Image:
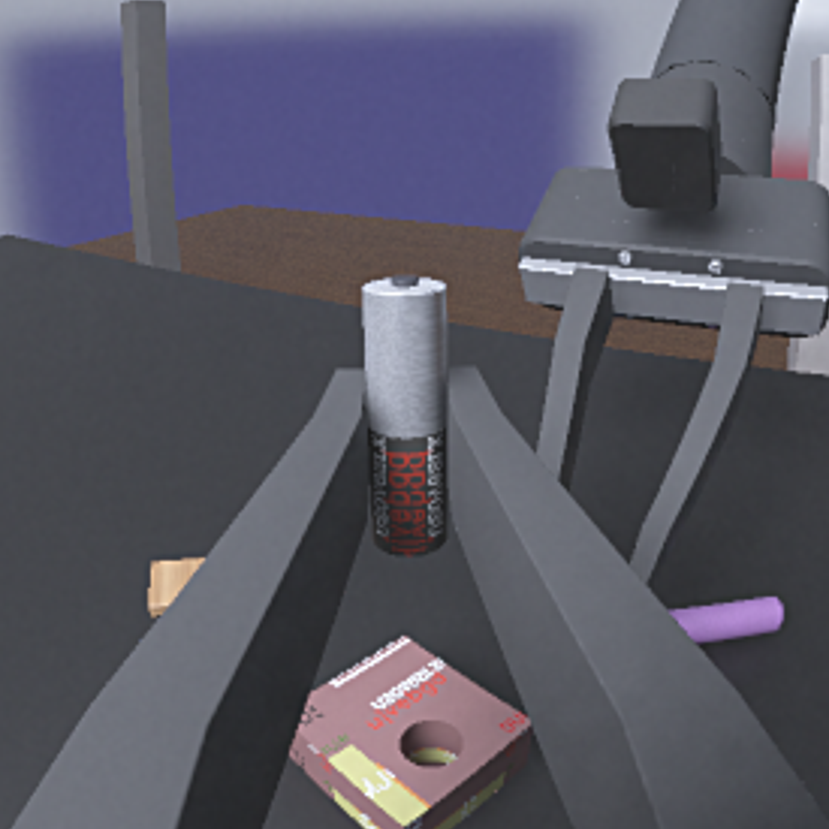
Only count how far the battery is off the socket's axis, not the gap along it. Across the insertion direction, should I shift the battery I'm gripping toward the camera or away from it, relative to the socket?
I should shift it toward the camera.
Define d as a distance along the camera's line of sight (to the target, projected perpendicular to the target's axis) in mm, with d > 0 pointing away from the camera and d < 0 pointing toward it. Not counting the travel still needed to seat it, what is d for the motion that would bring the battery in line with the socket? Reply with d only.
-3.3
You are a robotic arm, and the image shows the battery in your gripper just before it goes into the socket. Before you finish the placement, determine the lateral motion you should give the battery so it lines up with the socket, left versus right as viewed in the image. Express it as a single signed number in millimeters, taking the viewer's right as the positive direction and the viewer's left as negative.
+4.1 mm
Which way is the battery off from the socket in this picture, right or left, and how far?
Left, 4.1 mm
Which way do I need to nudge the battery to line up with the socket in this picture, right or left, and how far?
Right, 4.1 mm
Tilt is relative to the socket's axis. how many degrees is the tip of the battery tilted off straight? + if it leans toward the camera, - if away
+6°
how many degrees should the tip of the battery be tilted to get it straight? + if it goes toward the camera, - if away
-6°
